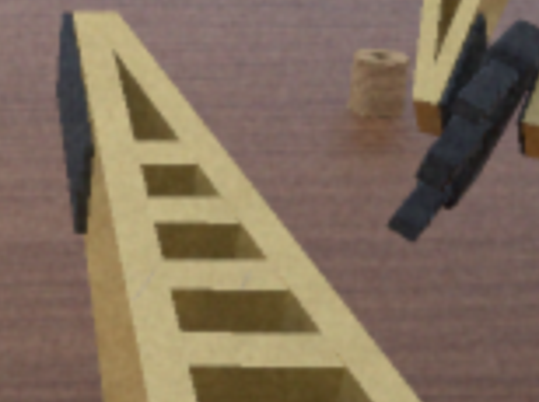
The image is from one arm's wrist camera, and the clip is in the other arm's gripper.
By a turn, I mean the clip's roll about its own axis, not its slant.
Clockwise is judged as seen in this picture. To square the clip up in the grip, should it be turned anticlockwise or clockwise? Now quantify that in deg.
Anticlockwise, 19.6°
